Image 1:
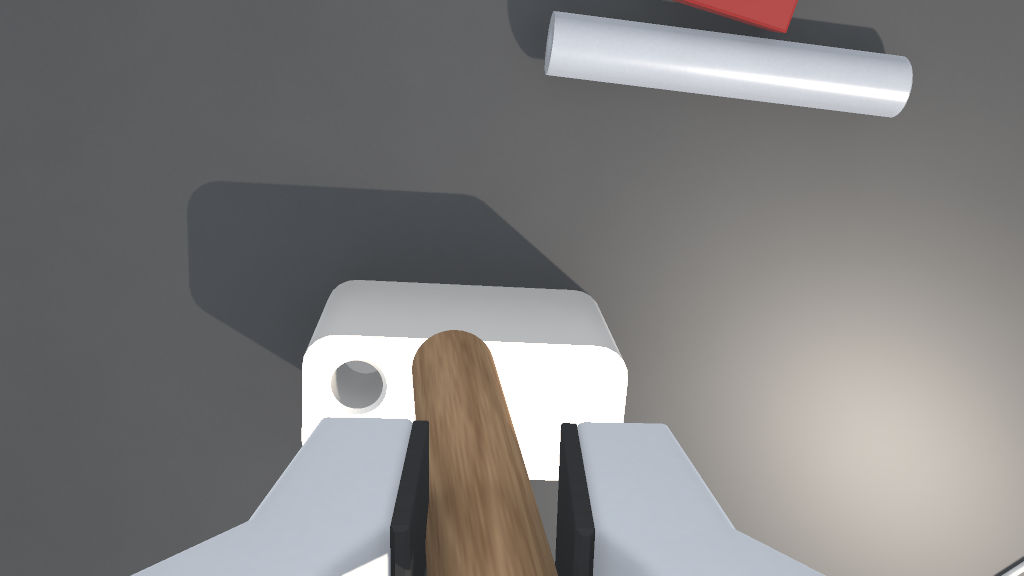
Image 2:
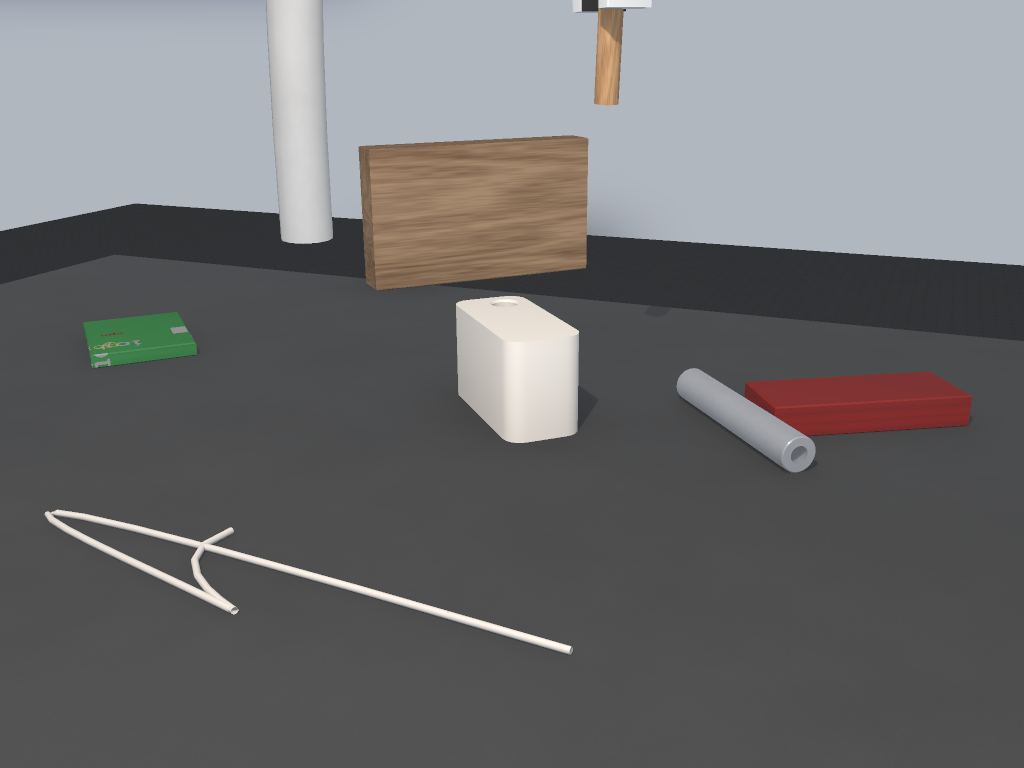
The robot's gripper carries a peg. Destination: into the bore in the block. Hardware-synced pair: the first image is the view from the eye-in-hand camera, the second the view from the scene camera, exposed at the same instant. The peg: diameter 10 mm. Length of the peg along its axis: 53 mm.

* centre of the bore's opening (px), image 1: (356, 386)
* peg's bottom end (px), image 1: (453, 368)
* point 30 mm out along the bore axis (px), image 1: (340, 448)
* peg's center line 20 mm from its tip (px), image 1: (466, 441)
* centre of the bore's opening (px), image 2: (504, 303)
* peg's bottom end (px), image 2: (606, 103)
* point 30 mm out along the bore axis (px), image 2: (504, 235)
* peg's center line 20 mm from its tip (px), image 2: (608, 52)
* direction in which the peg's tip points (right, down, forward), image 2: [-0.02, 0.92, 0.39]
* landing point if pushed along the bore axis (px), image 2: (601, 304)
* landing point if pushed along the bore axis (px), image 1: (454, 218)
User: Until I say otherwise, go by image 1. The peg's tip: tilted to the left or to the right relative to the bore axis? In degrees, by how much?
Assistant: left, 4°
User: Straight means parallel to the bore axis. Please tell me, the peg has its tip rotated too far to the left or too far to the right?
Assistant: Too far to the left.
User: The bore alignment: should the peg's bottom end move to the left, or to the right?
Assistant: left
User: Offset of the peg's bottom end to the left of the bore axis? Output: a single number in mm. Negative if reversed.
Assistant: -14.3
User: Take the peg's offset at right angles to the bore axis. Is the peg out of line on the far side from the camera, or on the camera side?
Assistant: On the camera side, 40.1 mm.
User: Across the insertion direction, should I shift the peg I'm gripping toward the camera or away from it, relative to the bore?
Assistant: I should shift it away from the camera.
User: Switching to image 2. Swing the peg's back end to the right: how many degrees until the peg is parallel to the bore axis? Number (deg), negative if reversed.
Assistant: -1
